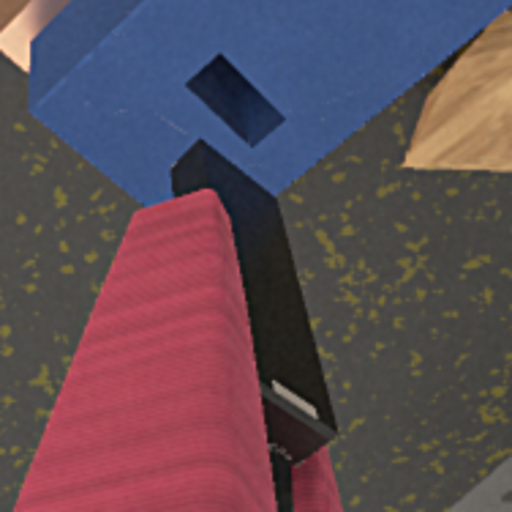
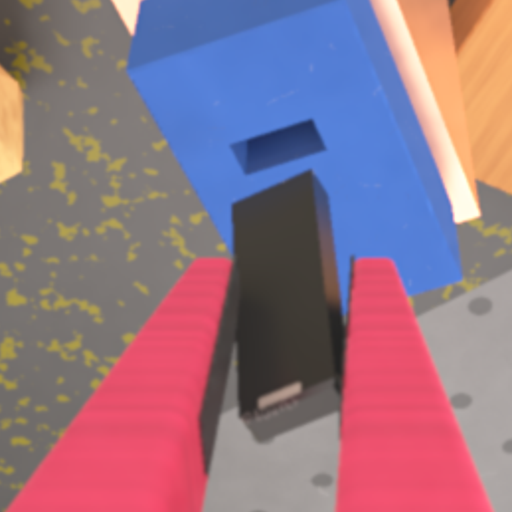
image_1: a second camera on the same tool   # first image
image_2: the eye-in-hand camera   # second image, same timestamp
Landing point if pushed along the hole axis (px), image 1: (207,109)
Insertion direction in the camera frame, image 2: [-0.06, -0.67, 0.74]

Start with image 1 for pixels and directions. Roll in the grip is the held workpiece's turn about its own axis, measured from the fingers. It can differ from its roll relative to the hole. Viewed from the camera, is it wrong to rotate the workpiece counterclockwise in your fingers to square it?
Yes

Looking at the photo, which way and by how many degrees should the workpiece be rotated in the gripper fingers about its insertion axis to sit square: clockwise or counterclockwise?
clockwise, 24°
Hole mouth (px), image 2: (278,147)
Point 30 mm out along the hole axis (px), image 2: (274,256)

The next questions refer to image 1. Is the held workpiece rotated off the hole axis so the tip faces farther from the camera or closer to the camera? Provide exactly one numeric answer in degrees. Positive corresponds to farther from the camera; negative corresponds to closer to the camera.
4

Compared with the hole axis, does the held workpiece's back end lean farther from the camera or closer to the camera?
Closer
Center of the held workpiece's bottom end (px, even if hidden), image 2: (279,196)

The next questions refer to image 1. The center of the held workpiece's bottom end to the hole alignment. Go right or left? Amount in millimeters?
Right, 4.7 mm

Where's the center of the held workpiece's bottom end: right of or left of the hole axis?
Left

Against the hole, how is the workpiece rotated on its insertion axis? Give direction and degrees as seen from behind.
Anticlockwise 5°

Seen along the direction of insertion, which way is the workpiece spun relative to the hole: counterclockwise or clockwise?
It's spun counterclockwise.
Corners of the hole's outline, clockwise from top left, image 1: (184,84), (220,52), (287,119), (252,148)
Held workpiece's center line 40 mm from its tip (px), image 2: (293,366)
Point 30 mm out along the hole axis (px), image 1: (268,213)

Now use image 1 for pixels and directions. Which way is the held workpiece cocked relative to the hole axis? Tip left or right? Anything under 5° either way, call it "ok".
ok
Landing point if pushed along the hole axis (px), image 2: (281,125)
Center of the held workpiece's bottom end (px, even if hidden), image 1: (223,181)
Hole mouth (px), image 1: (236,102)
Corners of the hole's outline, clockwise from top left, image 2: (228,144), (312,118), (327,150), (245,175)

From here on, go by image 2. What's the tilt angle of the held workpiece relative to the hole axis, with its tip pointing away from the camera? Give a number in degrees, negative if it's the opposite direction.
1

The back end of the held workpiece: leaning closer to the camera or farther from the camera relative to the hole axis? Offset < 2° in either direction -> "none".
none
